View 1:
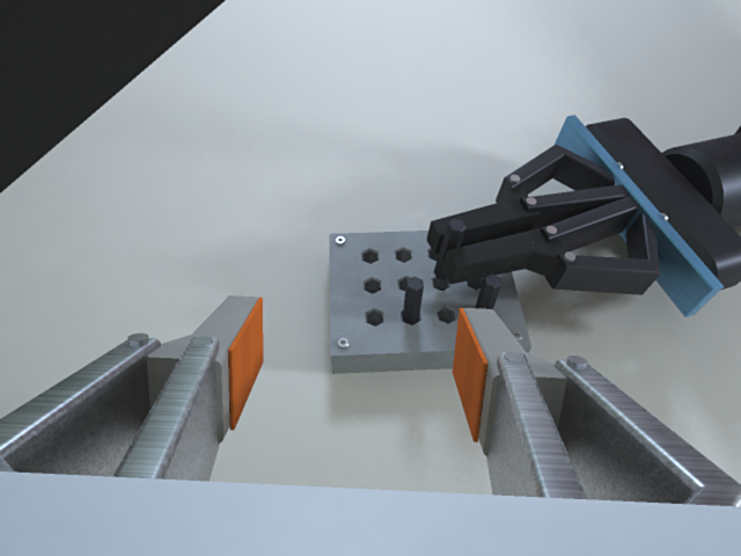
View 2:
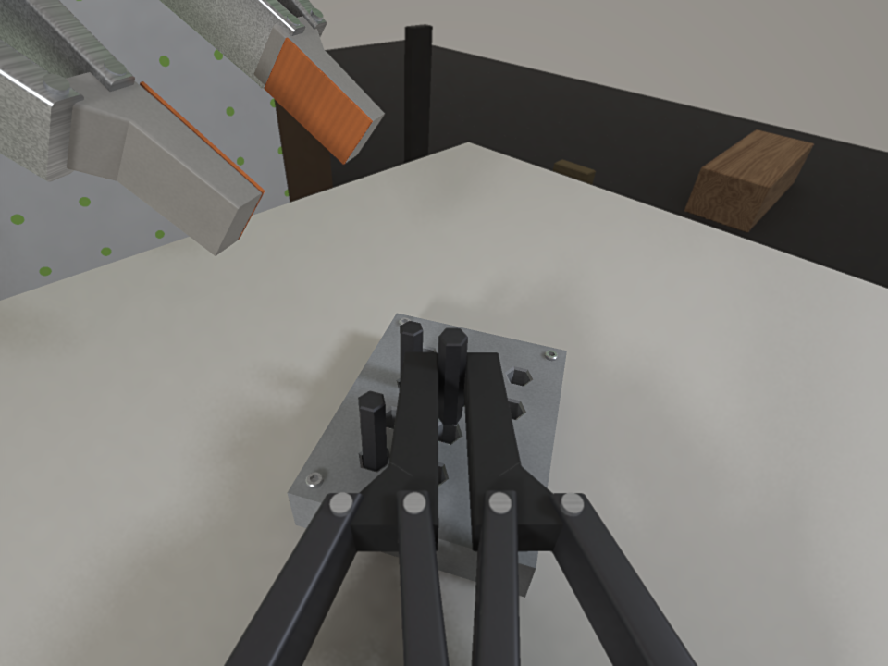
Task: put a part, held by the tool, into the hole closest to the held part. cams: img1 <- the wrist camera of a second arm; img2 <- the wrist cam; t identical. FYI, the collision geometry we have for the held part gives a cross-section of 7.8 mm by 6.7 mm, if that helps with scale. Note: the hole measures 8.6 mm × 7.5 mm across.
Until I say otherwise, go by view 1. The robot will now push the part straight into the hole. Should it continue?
No. Tilt the part's top 4 degrees to the left, pivoting on its leading end. Turn it 17 degrees clockwise, as seen from its top. Shift the part 0.7 mm to the right. Then guide it straight in.
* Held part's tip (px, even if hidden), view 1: (441, 274)
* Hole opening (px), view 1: (441, 283)
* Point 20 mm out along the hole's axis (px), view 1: (446, 256)
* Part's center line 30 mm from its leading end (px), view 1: (455, 231)
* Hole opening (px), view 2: (446, 431)
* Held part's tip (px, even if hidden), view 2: (449, 417)
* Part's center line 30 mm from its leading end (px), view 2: (452, 347)
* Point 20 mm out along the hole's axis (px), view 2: (450, 387)
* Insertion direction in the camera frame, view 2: [-0.06, 0.77, 0.64]
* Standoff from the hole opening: 6.4 mm
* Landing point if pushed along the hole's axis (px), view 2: (448, 430)
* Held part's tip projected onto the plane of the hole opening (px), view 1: (440, 282)
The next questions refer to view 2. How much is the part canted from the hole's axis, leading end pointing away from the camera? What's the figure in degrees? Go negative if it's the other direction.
4
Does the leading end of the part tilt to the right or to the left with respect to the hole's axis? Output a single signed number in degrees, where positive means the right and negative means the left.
2
